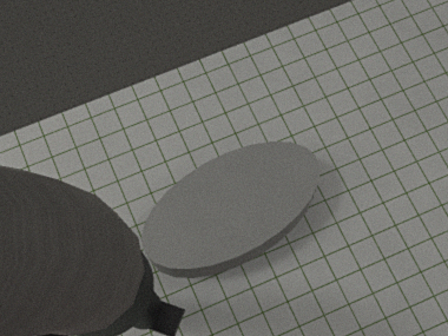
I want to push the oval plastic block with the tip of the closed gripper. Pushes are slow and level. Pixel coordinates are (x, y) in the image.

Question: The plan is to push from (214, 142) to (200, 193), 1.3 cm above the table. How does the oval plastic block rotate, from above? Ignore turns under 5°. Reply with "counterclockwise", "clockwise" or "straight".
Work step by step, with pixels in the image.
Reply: In the image, it goes mostly down.
The center of mass is at (232, 210).
The push's line passes left of the center of mass.
Pushing down, left of the center of mass, turns it counterclockwise.
Answer: counterclockwise
